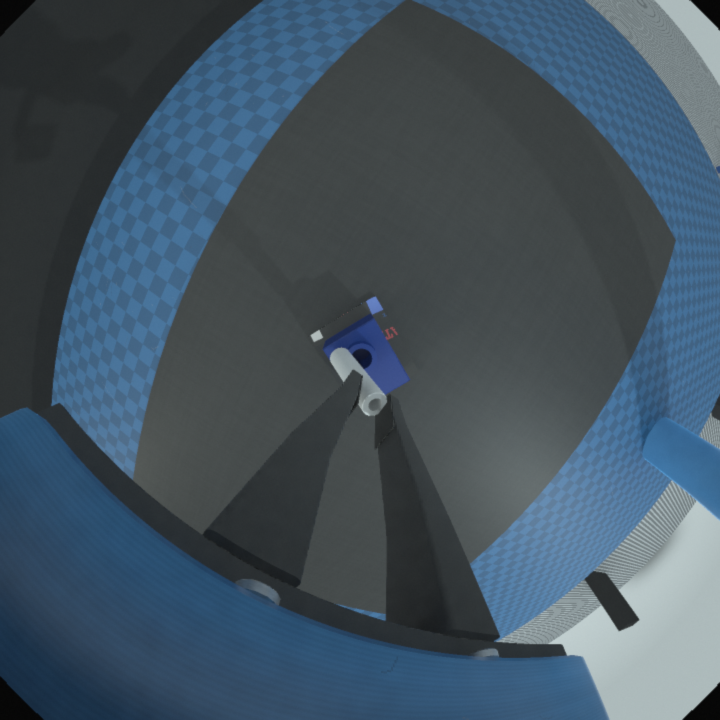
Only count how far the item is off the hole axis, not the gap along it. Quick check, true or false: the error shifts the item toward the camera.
True

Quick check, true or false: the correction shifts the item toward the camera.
False

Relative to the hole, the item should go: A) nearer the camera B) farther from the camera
B

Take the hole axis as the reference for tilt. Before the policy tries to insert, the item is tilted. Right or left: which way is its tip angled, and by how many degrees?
Left, 17.8 degrees

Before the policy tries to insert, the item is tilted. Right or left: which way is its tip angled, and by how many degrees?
Left, 17.8 degrees

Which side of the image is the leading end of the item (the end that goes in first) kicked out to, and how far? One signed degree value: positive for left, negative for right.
17.8°

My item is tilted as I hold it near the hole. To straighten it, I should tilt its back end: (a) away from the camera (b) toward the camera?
b

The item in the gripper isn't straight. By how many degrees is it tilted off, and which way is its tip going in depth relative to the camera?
10.9°, tip toward the camera

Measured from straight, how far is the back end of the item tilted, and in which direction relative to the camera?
10.9°, away from the camera

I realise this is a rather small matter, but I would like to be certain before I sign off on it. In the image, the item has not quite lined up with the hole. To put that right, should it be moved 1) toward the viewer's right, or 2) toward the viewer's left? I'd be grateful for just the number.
1

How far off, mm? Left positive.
12.2 mm

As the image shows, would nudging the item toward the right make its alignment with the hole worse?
No
